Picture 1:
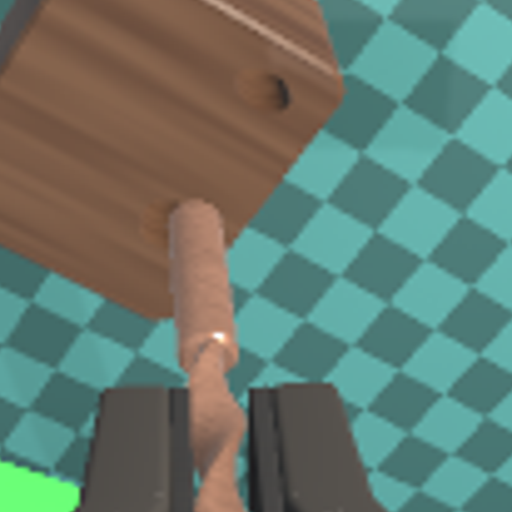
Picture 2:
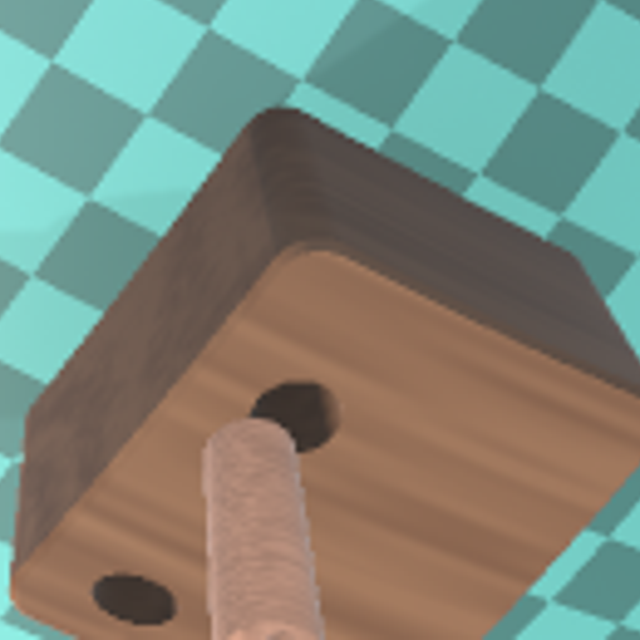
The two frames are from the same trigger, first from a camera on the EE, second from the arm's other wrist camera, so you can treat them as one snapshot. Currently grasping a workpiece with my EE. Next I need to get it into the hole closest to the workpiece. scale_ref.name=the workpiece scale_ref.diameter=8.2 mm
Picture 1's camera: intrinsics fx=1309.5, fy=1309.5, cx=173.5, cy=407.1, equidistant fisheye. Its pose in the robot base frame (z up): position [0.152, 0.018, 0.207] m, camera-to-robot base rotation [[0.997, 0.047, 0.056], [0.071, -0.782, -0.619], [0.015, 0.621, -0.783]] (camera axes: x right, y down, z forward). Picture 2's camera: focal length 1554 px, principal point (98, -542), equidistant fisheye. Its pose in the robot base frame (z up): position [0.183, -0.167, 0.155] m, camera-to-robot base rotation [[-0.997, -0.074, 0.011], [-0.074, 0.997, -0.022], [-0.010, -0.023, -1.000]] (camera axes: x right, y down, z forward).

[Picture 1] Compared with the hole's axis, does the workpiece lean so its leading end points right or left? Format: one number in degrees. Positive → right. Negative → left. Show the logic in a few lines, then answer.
Leading end at (194, 220)
50 mm back along its center line: (217, 449)
If it were straight, that would be at (205, 429)
The difference has a component of 11.6 px right
At about 8.19 px/mm, that's 11.6 / 8.19 = 1.4 mm
Its rear end leans asin(1.4 / 50) = 2° that way, so its leading end points left
Answer: -2
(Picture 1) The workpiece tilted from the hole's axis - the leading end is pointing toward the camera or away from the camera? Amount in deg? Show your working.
If it were straight, the workpiece would be seen about 30° from end-on
It's seen about 34° from end-on
Its rear end leans 34 - 30 = 4° away from the camera, so its leading end points toward the camera
Answer: Toward, 4°
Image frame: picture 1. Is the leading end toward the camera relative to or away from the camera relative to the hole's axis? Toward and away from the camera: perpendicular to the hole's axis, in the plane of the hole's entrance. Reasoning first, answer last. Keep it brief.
Picture 1: leading end at (194, 220), hole at (165, 224)
Picture 2: leading end at (249, 450), hole at (296, 417)
Let g be the gap along the axis, d the offset away from picture 1's camera, and s the offset to the right in picture 1
s ≈ 4.4 mm
In picture 1 it looks -0.4 mm out along the axis: 0.51 g + 0.86 d - 0.02 s = -0.4
In picture 2 it looks 2.3 mm out along the axis: 0.57 g - 0.81 d - 0.14 s = 2.3
Solving: g = 2.5 mm, d = -1.8 mm
Answer: Toward
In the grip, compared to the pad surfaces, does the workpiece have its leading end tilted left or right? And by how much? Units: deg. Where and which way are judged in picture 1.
Left, 2°
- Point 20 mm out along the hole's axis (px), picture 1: (167, 295)
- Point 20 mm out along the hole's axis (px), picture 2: (321, 547)
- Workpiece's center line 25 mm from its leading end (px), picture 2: (264, 609)
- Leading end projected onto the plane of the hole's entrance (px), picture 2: (247, 436)
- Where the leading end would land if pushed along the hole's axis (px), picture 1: (193, 212)
